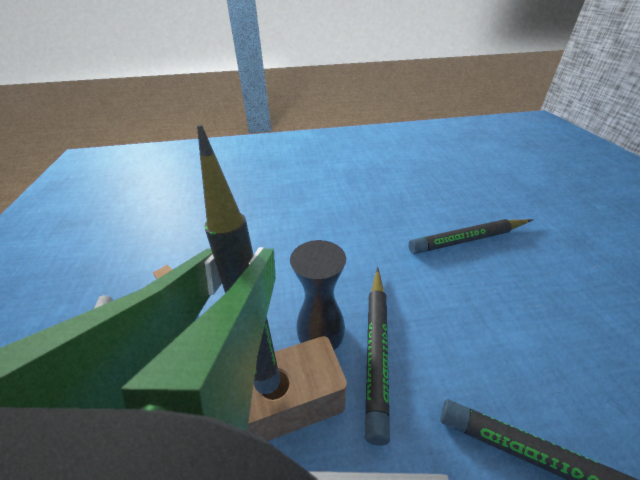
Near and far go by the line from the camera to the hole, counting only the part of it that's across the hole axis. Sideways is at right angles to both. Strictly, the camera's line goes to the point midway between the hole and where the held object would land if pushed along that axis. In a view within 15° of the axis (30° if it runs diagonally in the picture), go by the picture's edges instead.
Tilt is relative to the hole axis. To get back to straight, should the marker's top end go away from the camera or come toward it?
Toward
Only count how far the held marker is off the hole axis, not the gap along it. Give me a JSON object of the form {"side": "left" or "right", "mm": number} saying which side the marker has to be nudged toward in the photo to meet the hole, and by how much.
{"side": "right", "mm": 3.6}
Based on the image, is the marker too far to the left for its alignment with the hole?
Yes
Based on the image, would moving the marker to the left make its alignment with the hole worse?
Yes
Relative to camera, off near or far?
Near
